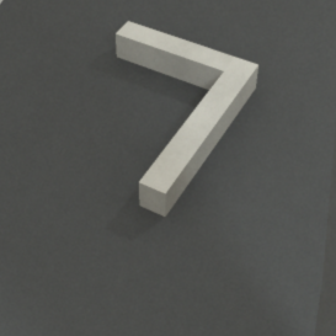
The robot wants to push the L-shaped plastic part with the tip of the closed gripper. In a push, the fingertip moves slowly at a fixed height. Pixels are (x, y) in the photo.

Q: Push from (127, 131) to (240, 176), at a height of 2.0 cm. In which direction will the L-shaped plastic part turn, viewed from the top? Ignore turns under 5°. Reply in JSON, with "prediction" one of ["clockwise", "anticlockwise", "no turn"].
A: {"prediction": "anticlockwise"}
